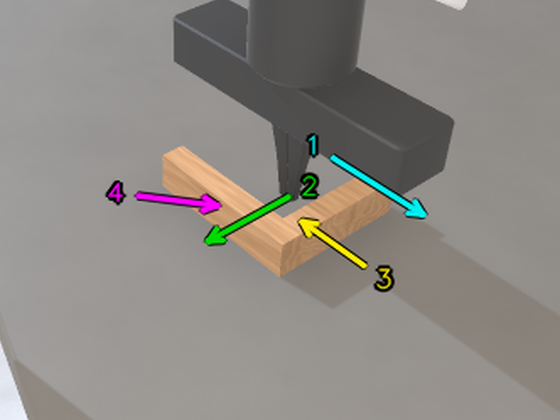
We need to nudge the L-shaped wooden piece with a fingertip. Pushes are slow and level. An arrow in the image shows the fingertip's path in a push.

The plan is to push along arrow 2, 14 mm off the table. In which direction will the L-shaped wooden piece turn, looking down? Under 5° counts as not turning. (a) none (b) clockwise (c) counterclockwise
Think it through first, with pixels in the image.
The push goes from [288, 197] to [208, 241].
In the image, it goes mostly left.
The center of mass is at [273, 210]. Projected to the push's height, it's at [274, 206].
The push's line passes through the center of mass.
Pushing left, through the center of mass, slides it with almost no turn.
Answer: a
